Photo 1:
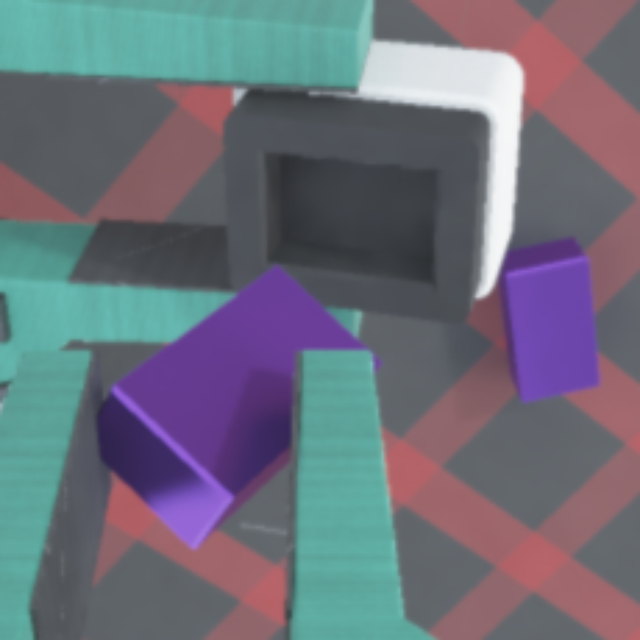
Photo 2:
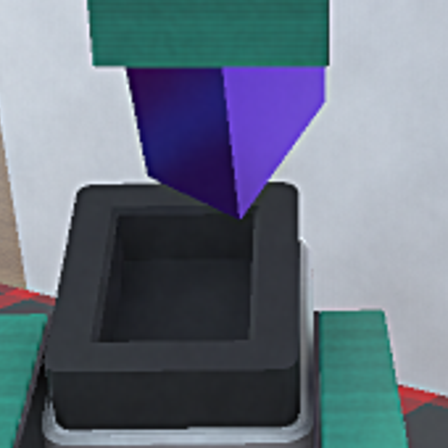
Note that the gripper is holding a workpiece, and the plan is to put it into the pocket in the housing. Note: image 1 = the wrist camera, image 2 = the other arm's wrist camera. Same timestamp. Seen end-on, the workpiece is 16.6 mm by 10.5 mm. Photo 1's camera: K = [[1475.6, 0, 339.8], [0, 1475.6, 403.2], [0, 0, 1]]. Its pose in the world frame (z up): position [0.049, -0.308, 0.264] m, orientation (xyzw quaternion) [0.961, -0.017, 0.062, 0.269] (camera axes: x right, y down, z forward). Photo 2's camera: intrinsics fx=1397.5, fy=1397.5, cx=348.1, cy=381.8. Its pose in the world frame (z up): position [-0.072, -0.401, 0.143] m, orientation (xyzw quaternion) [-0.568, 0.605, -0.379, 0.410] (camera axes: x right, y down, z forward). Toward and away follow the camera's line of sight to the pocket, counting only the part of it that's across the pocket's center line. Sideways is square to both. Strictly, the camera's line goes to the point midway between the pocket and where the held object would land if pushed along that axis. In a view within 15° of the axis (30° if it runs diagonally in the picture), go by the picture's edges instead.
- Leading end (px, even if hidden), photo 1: [312, 338]
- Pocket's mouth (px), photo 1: [348, 221]
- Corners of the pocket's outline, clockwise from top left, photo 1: [262, 154], [436, 174], [431, 286], [266, 264]
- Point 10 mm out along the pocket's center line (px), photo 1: [327, 259]
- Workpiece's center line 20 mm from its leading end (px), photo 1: [212, 421]
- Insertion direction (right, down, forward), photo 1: [0.25, -0.55, 0.80]
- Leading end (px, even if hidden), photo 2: [238, 141]
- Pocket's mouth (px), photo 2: [179, 269]
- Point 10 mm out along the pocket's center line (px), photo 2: [172, 193]
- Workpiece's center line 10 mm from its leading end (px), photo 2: [231, 72]
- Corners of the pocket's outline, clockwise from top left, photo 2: [117, 210], [254, 208], [248, 335], [97, 337]
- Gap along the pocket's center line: 16.4 mm
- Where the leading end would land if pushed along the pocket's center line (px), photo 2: [246, 269]
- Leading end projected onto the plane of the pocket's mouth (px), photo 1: [346, 271]

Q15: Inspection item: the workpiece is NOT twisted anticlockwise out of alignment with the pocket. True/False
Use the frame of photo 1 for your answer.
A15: True

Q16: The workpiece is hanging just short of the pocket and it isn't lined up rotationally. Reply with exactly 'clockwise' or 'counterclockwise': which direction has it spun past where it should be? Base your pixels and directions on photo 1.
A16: clockwise

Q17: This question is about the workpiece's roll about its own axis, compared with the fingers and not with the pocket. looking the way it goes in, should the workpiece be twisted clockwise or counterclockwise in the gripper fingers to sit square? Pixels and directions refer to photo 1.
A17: counterclockwise

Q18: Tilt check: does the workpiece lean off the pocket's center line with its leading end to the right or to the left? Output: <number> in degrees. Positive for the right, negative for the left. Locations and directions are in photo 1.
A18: 16

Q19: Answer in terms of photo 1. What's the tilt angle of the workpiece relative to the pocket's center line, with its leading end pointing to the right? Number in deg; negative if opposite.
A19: 16

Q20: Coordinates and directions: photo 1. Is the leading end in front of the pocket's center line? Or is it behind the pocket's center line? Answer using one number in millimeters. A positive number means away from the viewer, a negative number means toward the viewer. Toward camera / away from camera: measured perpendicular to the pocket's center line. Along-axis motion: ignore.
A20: 6.5

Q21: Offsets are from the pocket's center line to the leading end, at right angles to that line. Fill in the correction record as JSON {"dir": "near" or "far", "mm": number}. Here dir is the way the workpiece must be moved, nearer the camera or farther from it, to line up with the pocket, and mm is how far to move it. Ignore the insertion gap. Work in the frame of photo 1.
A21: {"dir": "near", "mm": 6.5}

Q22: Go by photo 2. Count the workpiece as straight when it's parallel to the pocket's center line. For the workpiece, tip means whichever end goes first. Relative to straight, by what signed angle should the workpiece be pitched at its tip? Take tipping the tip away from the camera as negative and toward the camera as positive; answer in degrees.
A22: +17°

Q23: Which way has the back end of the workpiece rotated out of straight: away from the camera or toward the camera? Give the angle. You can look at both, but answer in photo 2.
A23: Toward the camera, 17°
